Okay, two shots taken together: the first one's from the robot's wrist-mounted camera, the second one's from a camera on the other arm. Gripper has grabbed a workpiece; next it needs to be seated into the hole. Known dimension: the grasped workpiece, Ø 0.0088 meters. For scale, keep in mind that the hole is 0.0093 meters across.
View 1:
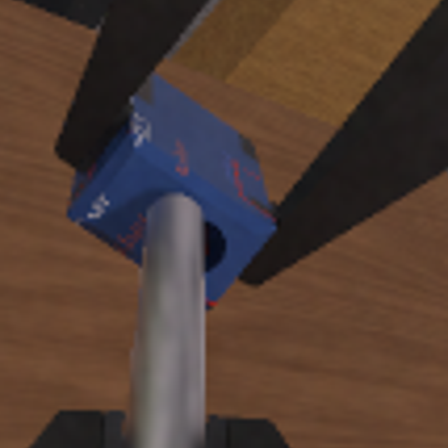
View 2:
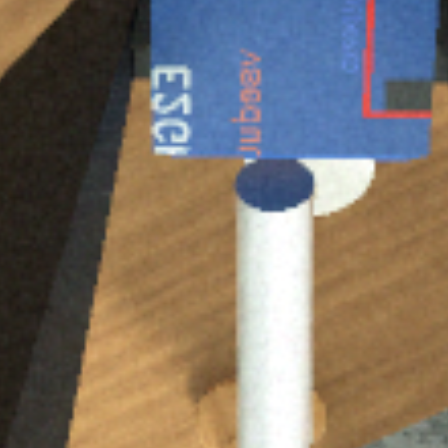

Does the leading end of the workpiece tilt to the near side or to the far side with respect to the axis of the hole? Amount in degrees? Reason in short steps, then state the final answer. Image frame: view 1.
If it were straight, the workpiece would be seen about 21° from end-on
It's seen about 25° from end-on
Its back end leans 25 - 21 = 4° to the far side, so its leading end points to the near side
So: Near side, 4 degrees
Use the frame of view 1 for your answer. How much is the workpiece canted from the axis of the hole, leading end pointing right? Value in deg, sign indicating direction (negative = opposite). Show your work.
Leading end at (175, 220)
50 mm back along its center line: (166, 403)
If it were straight, that would be at (181, 376)
The difference has a component of 16.9 px left
At about 8.77 px/mm, that's 16.9 / 8.77 = 1.9 mm
Its back end leans asin(1.9 / 50) = 2° that way, so its leading end points right
So: 2
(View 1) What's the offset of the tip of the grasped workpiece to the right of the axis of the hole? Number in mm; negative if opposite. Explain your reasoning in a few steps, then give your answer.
Leading end at (175, 220), hole at (197, 246)
Gap along the axis ≈ 6.0 mm
Pushed straight in, it lands at (174, 207)
Its miss has a component of 20.3 px left
Scale that way ≈ 6.3 px/mm
Offset = 20.3 / 6.3 = 3.2 mm
So: -3.2
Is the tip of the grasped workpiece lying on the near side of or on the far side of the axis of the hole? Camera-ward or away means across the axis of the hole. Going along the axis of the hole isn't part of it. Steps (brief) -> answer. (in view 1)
View 1: leading end at (175, 220), hole at (197, 246)
View 2: leading end at (274, 183), hole at (338, 119)
Let g be the gap along the axis, d the offset away from view 1's camera, and s the offset to the right in view 1
s ≈ -3.2 mm
In view 1 it looks -4.3 mm out along the axis: 0.38 g + 0.93 d + 0.02 s = -4.3
In view 2 it looks 7.0 mm out along the axis: 0.82 g - 0.45 d + 0.34 s = 7.0
Solving: g = 6.0 mm, d = -7.0 mm
So: Near side
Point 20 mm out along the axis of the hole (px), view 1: (201, 298)
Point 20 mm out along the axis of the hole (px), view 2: (333, 267)
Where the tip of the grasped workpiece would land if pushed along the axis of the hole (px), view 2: (275, 136)
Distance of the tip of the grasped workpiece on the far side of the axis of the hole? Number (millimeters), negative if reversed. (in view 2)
-3.4
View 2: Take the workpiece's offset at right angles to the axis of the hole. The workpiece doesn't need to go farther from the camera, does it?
Yes, it does.
